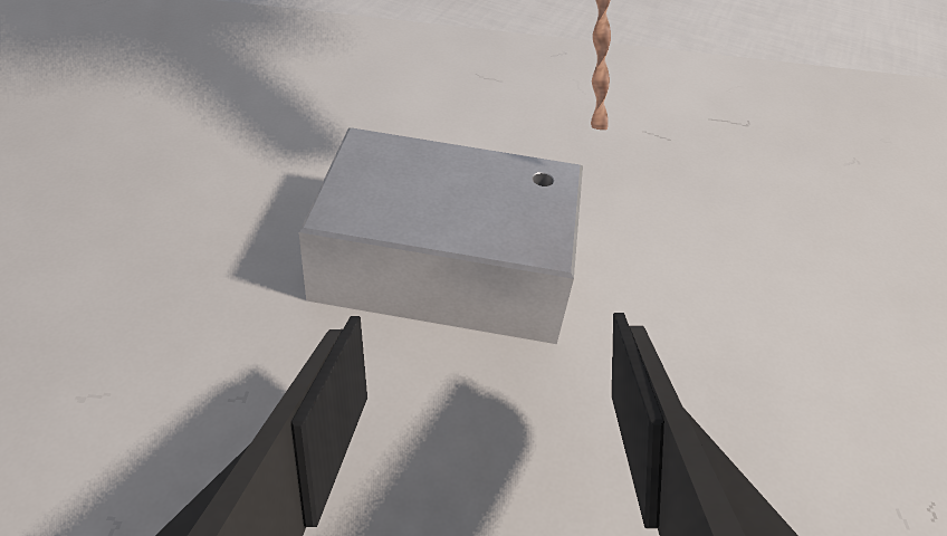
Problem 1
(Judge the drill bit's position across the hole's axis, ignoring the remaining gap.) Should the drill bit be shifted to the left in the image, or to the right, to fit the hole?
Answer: It should be shifted to the left.
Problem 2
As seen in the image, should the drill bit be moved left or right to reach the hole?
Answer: Left
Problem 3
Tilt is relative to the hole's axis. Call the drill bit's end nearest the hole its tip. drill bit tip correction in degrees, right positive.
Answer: -11
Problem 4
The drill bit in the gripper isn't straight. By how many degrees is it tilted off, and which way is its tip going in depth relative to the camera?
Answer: 9°, tip toward the camera
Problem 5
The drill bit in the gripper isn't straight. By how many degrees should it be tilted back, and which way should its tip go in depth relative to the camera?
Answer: 9°, tip away from the camera
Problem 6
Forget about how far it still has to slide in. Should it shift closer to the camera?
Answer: Yes
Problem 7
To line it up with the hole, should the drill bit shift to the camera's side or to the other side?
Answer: the camera's side
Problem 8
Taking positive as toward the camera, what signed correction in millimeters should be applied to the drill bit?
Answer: +3.4 mm
